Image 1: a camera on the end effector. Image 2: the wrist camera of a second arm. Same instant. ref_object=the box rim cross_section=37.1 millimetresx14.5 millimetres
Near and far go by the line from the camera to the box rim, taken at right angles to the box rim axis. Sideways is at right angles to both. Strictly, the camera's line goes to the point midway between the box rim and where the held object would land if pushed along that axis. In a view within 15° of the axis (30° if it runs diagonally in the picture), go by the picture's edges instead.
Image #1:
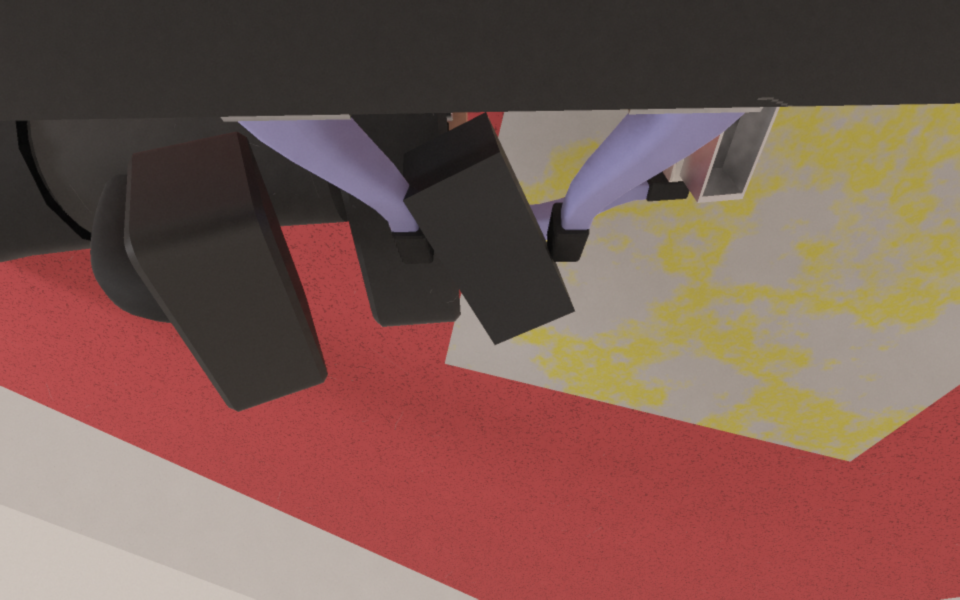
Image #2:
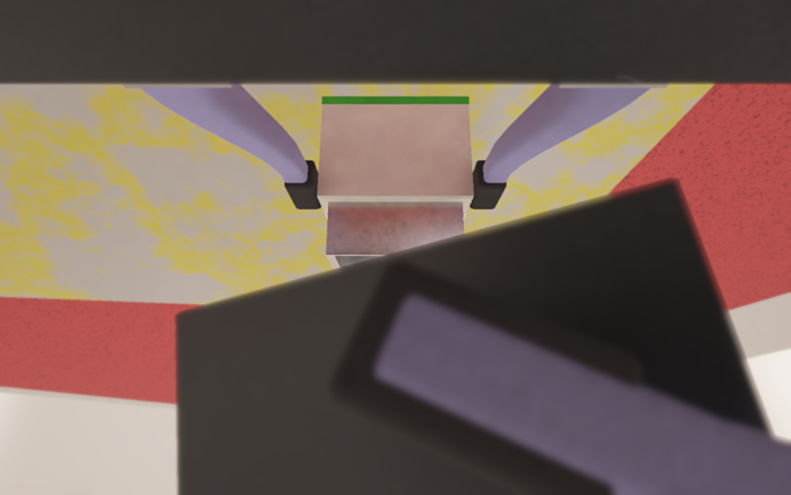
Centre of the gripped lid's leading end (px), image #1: [484, 209]
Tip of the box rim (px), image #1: [739, 147]
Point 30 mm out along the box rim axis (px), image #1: [793, 210]
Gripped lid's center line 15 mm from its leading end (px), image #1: [492, 241]
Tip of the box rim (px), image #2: [395, 261]
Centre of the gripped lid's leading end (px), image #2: [418, 276]
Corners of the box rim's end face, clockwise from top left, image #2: [325, 254], [465, 254], [457, 268], [333, 268]
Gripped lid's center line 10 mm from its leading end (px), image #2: [436, 378]
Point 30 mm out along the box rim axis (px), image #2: [395, 372]
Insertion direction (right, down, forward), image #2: [0.00, -0.96, 0.29]
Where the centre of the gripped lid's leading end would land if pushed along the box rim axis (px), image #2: [415, 93]
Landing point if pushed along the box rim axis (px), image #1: [475, 161]

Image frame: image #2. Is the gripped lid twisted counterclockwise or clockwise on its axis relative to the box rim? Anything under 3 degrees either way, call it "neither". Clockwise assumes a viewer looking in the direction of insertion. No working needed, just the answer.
Counterclockwise

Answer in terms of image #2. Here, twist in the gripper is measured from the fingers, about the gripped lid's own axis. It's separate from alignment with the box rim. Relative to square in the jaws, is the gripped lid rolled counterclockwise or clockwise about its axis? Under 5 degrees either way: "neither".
Counterclockwise

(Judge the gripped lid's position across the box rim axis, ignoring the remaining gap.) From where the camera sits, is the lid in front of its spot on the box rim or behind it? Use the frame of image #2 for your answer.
in front

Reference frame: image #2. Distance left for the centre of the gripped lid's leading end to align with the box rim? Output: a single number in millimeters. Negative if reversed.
3.4

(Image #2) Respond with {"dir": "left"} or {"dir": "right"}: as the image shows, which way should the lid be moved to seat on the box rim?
{"dir": "left"}

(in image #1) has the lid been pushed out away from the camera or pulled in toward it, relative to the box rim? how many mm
pulled in toward the camera, 41.5 mm

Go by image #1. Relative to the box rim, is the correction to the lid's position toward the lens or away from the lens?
Away from the lens
